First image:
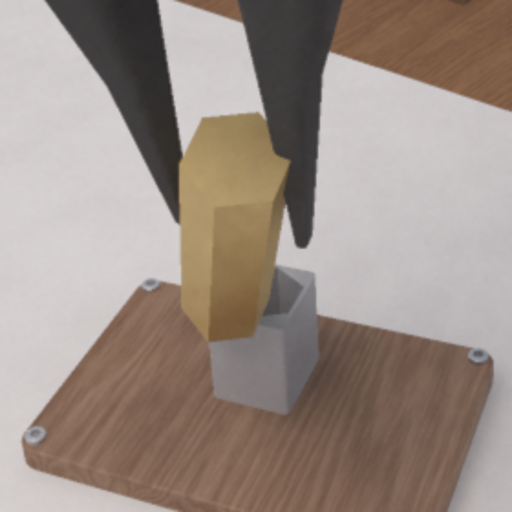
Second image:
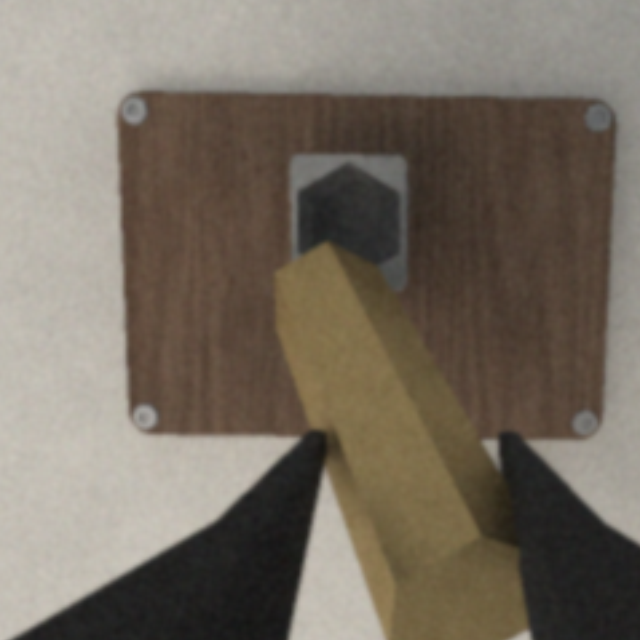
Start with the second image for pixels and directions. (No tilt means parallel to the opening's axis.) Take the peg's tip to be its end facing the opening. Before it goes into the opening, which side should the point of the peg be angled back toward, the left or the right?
It should be angled back toward the right.

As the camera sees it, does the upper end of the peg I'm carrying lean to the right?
Yes

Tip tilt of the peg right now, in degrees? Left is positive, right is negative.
+17°

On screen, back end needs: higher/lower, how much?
Higher, 27°

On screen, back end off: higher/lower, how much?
Lower, 27°

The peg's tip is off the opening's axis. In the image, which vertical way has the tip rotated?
Up

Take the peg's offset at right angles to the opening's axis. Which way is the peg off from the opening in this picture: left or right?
left

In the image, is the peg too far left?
Yes

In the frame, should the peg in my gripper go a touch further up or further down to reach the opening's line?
up

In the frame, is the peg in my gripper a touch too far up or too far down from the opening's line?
down
